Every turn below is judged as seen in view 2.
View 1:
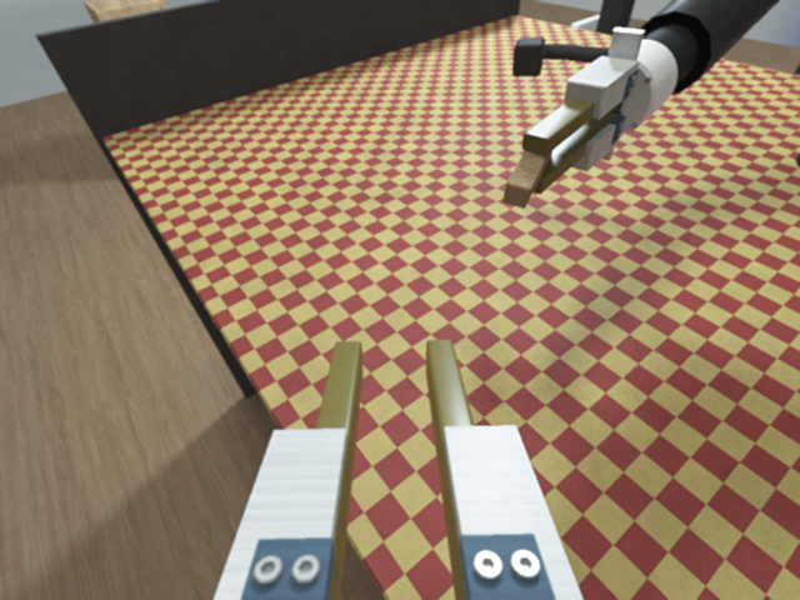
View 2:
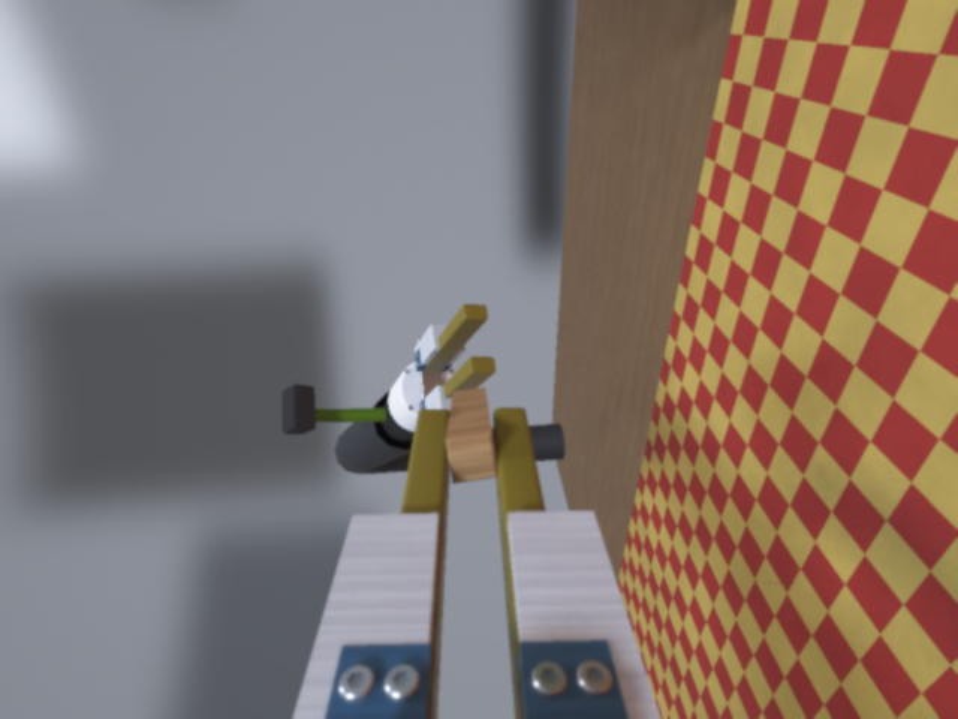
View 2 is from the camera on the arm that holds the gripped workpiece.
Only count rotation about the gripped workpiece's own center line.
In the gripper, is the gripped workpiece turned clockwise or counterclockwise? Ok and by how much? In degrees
Counterclockwise, 8 degrees
